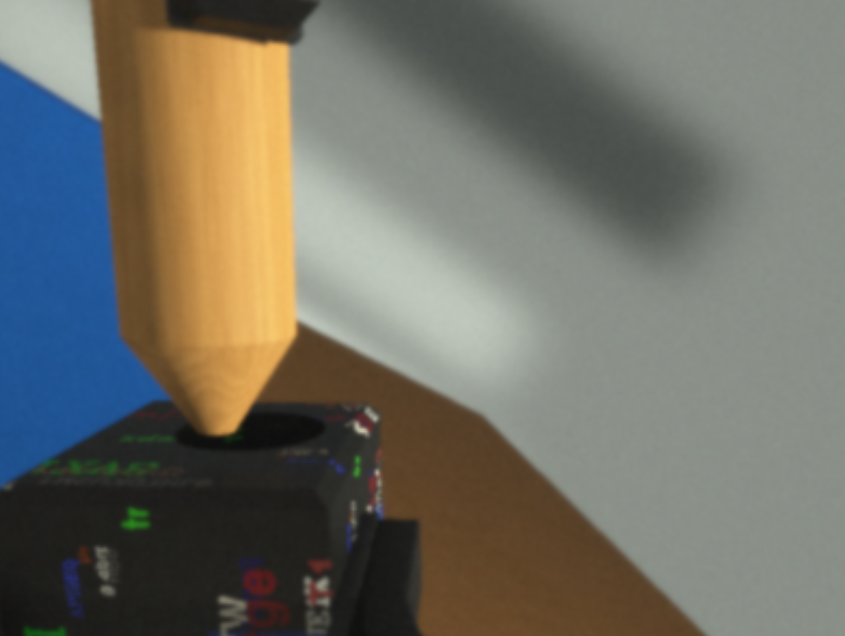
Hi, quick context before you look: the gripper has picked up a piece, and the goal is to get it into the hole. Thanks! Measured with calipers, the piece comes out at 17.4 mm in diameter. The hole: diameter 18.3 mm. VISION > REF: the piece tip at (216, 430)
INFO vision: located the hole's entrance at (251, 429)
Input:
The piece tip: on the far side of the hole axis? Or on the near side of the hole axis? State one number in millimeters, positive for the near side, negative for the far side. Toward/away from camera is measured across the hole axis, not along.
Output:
12
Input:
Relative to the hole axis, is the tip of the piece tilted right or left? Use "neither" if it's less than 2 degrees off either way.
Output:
neither
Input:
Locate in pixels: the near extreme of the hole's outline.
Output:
(254, 450)
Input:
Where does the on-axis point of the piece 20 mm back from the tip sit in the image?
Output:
(205, 239)
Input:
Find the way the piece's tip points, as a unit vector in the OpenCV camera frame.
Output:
[-0.03, 0.96, 0.26]
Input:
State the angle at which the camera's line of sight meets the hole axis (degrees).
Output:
75
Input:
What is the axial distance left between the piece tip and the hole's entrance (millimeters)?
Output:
3
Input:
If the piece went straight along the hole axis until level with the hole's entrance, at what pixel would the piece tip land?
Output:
(218, 461)
